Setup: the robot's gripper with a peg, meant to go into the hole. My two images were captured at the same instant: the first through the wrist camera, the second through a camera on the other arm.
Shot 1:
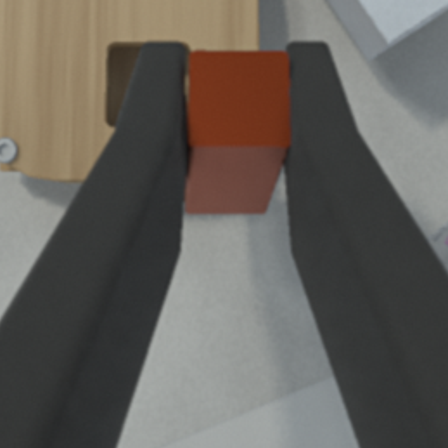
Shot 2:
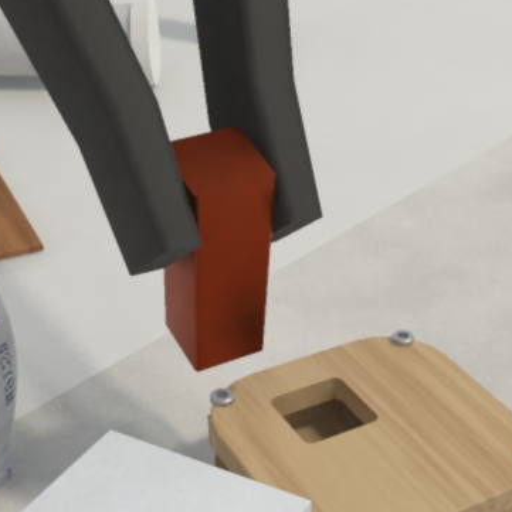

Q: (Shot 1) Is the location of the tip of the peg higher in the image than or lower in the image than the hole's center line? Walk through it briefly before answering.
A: Tip at (225, 173), hole at (148, 84)
Gap along the axis ≈ 11.8 mm
Pushed straight in, it lands at (224, 175)
Its miss has a component of 90.9 px down in the image
Scale that way ≈ 5.43 px/mm
Offset = 90.9 / 5.43 = 16.7 mm
So: lower

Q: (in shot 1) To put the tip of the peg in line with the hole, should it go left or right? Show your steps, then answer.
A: Tip at (225, 173), hole at (148, 84)
Gap along the axis ≈ 11.8 mm
Pushed straight in, it lands at (224, 175)
Its miss has a component of 76.9 px right
Scale that way ≈ 5.33 px/mm
Offset = 76.9 / 5.33 = 14.4 mm
So: left

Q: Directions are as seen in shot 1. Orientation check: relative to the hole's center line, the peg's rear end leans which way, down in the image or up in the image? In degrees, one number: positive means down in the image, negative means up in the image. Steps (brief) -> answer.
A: Tip at (225, 173)
30 mm back along its center line: (235, 120)
If it were straight, that would be at (230, 167)
The difference has a component of 47.2 px up in the image
At about 6.87 px/mm, that's 47.2 / 6.87 = 6.9 mm
Its rear end leans asin(6.9 / 30) = 13° that way, so its tip points down in the image
So: -13
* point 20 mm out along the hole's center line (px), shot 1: (142, 71)
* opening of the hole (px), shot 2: (323, 409)
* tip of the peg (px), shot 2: (214, 336)
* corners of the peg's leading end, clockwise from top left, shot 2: (164, 322), (231, 301), (264, 349), (196, 372)
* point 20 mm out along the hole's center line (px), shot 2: (324, 321)
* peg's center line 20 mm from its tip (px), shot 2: (215, 256)
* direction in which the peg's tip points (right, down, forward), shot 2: [-0.13, 0.60, 0.79]
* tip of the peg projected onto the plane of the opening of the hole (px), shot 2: (218, 385)

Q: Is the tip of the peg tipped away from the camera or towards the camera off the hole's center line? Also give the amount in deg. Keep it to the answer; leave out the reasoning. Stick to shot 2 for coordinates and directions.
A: 13 degrees away

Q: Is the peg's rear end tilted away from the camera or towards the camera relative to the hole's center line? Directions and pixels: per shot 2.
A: towards

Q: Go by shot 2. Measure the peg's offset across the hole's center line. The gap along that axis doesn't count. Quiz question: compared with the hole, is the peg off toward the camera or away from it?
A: Away from it
